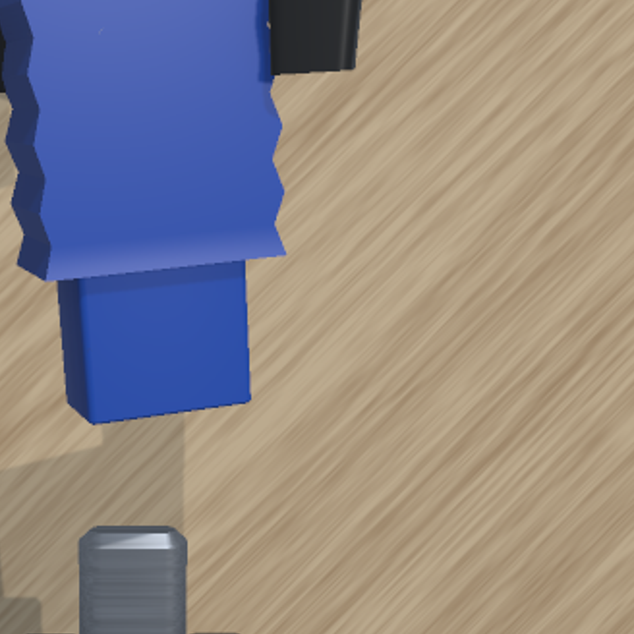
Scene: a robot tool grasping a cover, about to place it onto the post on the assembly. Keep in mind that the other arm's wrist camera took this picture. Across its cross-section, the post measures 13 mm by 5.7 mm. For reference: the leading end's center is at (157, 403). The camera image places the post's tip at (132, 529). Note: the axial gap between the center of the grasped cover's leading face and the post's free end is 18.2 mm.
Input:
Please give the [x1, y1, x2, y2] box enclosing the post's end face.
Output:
[90, 525, 174, 533]
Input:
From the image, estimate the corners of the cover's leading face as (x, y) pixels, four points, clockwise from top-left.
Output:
(65, 404), (218, 383), (253, 403), (90, 426)
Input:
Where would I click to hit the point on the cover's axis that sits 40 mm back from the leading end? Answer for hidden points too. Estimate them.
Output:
(132, 8)
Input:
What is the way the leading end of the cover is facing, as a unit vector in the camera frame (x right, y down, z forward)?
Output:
[0.06, 0.96, 0.29]
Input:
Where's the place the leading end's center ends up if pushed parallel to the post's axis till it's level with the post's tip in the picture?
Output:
(157, 564)
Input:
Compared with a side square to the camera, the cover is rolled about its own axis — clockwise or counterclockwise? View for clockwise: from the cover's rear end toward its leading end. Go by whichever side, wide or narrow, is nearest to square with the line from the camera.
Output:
Counterclockwise
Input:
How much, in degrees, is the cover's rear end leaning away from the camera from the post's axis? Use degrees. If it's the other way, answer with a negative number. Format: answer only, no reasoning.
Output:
-1
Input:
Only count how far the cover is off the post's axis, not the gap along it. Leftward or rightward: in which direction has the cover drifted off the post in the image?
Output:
Rightward
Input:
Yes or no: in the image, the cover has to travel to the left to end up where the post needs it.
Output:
Yes
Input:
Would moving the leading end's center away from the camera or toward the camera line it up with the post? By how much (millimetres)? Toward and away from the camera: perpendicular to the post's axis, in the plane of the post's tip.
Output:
Away, 11.9 mm
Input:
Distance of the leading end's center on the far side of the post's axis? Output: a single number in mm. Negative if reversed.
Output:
-11.9
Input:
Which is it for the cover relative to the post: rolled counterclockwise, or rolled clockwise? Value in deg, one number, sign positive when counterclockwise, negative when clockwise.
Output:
17
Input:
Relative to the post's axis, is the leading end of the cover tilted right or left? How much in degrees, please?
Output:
Right, 4 deg
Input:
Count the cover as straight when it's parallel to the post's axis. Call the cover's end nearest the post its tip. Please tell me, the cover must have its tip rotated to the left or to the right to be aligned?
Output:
To the left.
